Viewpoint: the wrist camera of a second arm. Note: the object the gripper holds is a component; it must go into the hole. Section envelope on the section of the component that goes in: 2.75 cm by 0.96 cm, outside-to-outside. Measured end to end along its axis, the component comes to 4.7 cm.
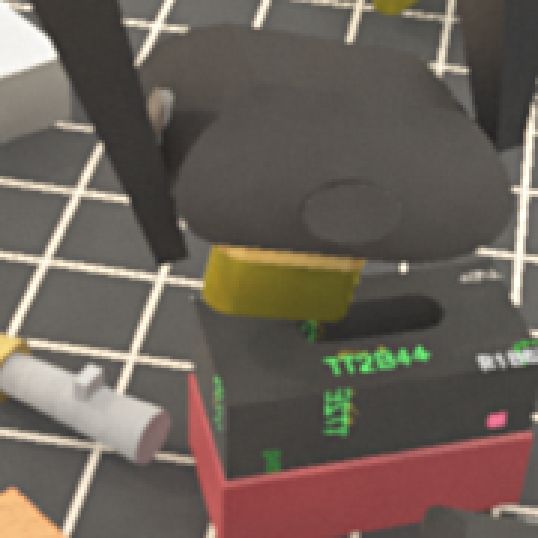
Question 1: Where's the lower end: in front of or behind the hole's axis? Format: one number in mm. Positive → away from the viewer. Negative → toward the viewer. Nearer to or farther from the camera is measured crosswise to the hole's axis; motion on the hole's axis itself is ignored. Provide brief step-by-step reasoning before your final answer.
Lower end at (274, 304), hole at (371, 317)
Gap along the axis ≈ 4.7 mm
Pushed straight in, it lands at (273, 324)
Its miss has a component of 13.7 px toward the viewer
Scale that way ≈ 3.61 px/mm
Offset = 13.7 / 3.61 = 3.8 mm
So: -3.8
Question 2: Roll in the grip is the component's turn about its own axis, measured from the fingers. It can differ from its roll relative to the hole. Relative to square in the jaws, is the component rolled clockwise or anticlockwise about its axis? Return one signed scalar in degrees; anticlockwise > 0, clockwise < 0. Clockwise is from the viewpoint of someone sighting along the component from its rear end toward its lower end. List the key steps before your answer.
Across its lower end, its midline runs from (205, 298) to (340, 309)
Square in the fingers, that would run from (205, 299) to (340, 309)
So it's rolled about 1° clockwise
So: -1
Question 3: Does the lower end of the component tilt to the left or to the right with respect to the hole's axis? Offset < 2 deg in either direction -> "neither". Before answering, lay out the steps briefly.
Lower end at (274, 304)
30 mm back along its center line: (318, 157)
If it were straight, that would be at (281, 168)
The difference has a component of 35.5 px to the right
At about 5.96 px/mm, that's 35.5 / 5.96 = 6.0 mm
Its rear end leans asin(6.0 / 30) = 12° that way, so its lower end points to the left
So: Left
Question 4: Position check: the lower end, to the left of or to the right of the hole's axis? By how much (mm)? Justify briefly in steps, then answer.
Lower end at (274, 304), hole at (371, 317)
Gap along the axis ≈ 4.7 mm
Pushed straight in, it lands at (273, 324)
Its miss has a component of 97.4 px to the left
Scale that way ≈ 5.46 px/mm
Offset = 97.4 / 5.46 = 17.8 mm
So: Left, 17.8 mm
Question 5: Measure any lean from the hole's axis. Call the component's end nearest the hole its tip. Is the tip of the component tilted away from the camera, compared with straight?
No
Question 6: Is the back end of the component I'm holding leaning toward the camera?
No.
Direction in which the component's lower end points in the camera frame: [-0.29, 0.83, 0.48]
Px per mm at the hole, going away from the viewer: 3.6
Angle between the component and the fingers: 30 deg
